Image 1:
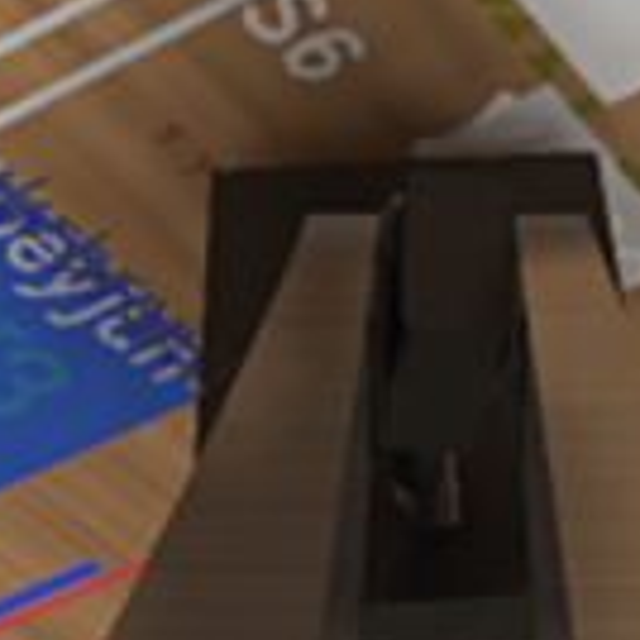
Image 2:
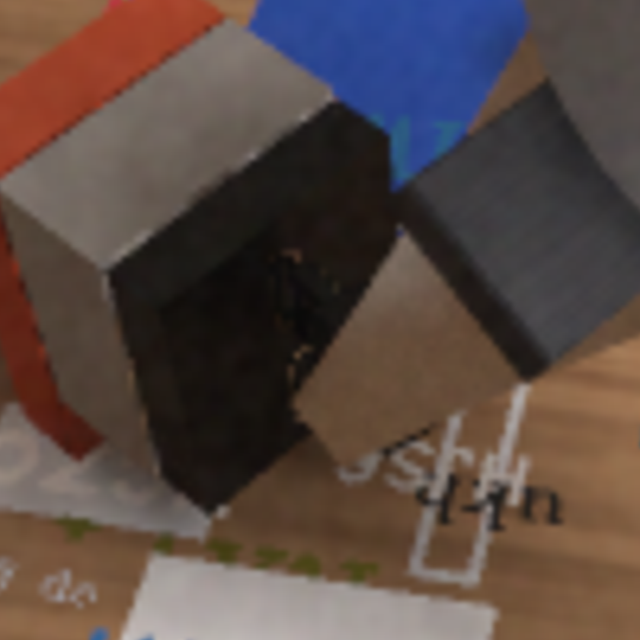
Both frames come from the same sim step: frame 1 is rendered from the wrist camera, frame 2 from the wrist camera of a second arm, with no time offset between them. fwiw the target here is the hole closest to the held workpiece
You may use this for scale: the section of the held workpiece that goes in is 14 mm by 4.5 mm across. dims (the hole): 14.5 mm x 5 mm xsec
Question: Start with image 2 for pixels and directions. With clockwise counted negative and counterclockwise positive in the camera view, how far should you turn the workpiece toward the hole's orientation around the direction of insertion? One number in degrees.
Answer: +4°
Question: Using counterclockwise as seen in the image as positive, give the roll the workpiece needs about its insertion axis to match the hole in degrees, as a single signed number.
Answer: 4
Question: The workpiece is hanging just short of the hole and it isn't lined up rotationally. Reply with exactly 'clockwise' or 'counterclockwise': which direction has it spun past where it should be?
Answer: clockwise
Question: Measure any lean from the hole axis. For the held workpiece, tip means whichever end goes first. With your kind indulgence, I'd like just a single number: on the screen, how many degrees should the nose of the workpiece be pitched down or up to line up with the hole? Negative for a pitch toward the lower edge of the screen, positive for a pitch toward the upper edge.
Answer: -8°
